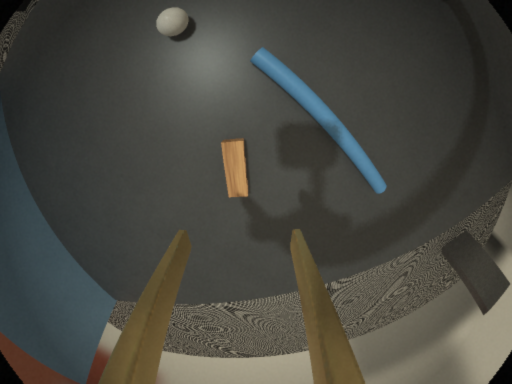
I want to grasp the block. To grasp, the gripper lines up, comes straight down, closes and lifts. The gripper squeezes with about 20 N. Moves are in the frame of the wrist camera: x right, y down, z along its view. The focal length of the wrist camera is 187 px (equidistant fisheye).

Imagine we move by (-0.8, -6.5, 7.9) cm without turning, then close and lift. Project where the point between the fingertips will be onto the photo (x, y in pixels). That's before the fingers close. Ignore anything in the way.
(238, 153)

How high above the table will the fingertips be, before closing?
0.6 cm

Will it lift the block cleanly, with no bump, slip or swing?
Yes.

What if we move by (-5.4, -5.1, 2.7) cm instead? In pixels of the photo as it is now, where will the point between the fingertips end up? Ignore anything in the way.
(171, 160)

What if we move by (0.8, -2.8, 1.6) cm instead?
(252, 190)

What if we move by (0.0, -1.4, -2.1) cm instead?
(234, 220)

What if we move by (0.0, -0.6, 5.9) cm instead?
(244, 216)
